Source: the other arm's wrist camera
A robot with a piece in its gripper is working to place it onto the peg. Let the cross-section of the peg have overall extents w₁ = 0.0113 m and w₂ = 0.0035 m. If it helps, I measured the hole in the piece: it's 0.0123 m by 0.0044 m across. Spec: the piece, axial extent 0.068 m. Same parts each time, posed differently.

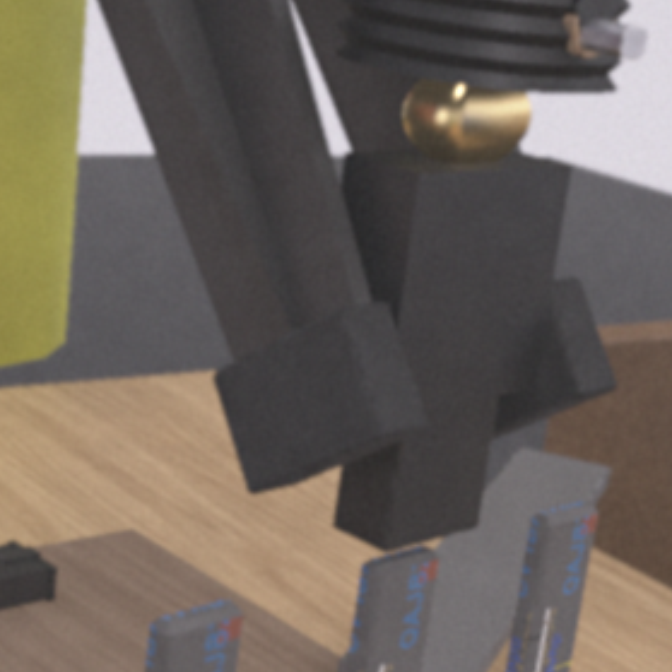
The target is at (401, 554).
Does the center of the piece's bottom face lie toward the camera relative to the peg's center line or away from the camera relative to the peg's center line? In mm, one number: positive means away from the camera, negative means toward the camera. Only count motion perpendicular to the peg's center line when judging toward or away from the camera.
0
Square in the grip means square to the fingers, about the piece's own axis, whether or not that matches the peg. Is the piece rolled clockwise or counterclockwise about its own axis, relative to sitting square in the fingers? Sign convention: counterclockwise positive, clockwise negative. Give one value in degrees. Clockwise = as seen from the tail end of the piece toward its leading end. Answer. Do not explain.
0
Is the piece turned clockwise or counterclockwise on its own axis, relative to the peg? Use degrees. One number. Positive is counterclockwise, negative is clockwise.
0
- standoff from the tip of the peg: 3 mm

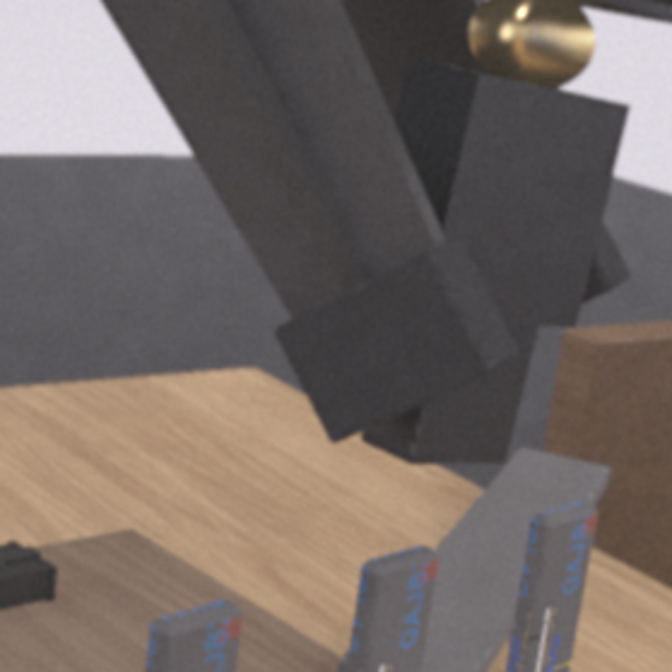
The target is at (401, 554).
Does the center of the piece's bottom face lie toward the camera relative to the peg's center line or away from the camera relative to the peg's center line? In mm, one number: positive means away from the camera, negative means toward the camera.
2
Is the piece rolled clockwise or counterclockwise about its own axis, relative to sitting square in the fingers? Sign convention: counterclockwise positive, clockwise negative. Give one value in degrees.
-20
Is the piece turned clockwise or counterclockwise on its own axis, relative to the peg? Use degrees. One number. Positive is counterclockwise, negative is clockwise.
-4
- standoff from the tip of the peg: 12 mm

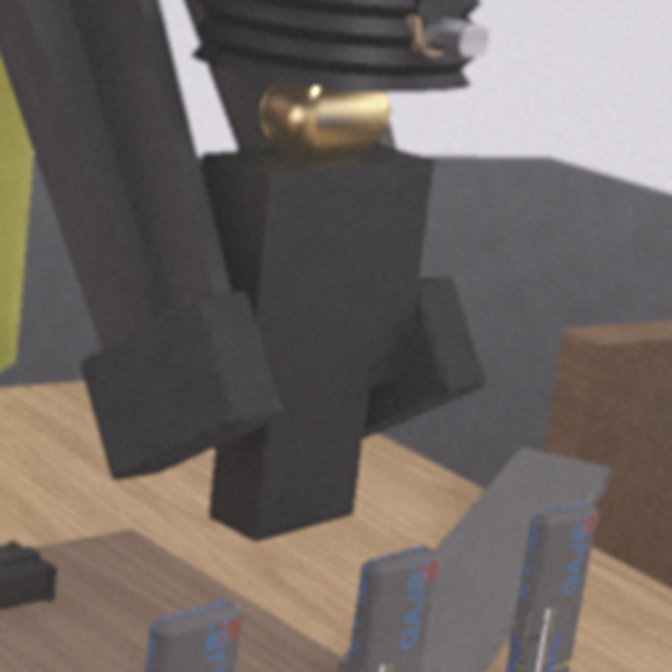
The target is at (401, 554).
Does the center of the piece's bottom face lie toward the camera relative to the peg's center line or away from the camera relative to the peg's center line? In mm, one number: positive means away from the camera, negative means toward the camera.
3
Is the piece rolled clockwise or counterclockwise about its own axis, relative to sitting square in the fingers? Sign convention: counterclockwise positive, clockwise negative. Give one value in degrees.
0
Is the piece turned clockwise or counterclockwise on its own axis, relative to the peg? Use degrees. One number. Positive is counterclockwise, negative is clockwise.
0
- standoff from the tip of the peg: 1 mm

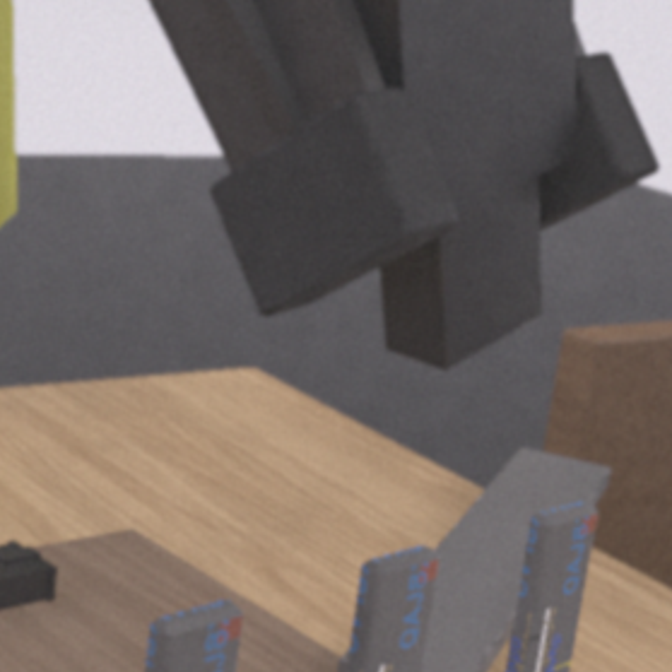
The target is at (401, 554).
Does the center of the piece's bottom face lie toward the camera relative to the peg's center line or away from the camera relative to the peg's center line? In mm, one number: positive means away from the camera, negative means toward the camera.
-9
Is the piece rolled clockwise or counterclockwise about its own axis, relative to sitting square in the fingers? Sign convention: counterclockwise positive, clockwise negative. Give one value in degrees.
-3
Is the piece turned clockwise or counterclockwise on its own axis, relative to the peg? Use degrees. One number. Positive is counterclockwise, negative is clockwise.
1
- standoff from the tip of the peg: 30 mm

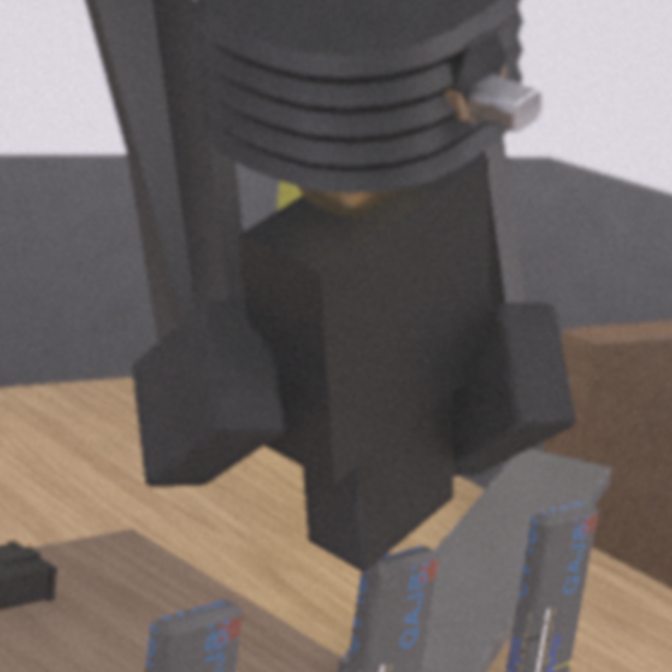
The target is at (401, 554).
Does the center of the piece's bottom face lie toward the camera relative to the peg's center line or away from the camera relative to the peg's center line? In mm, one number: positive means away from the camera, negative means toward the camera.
-2
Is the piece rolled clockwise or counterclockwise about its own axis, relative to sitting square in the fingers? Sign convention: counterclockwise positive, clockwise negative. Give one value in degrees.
26
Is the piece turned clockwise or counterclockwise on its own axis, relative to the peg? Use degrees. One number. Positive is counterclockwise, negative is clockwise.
4
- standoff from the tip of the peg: 5 mm

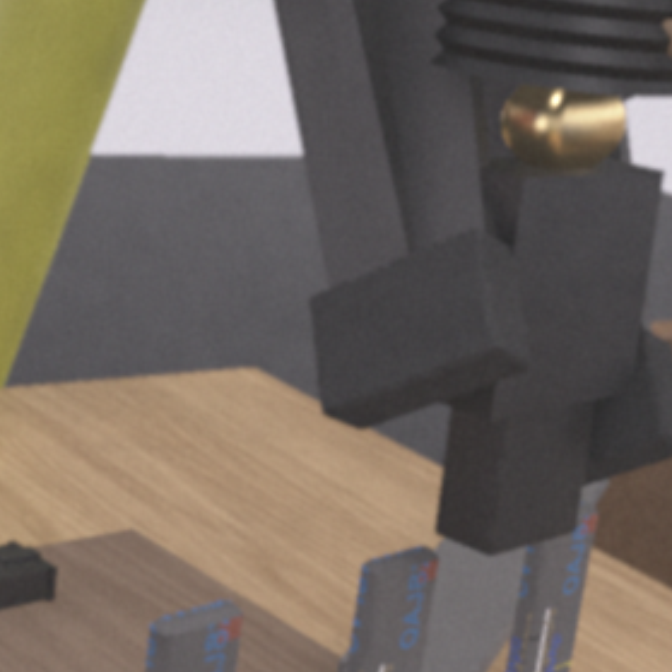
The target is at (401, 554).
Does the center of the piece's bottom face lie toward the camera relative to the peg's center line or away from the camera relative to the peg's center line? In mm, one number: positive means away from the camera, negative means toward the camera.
3
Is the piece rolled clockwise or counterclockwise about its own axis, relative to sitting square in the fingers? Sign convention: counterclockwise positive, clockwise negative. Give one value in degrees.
-1
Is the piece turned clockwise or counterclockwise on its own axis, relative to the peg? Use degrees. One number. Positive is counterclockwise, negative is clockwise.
0
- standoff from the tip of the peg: 4 mm

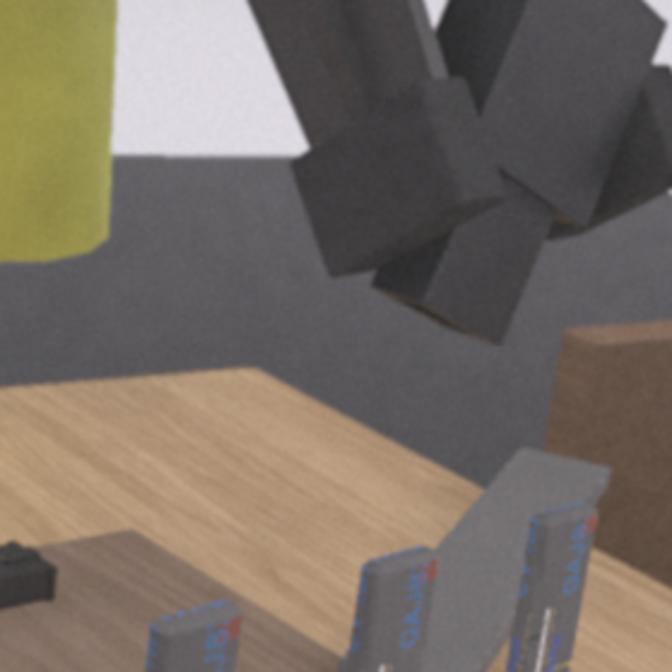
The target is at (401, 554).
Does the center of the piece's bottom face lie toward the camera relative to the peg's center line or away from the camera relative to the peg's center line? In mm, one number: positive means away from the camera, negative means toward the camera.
2
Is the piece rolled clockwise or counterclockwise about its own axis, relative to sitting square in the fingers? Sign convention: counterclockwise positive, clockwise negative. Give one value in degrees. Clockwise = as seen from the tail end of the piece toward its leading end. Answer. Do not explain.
0
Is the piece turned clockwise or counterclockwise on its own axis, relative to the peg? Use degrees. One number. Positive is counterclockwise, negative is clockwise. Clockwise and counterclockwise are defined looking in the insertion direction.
0
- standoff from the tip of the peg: 29 mm
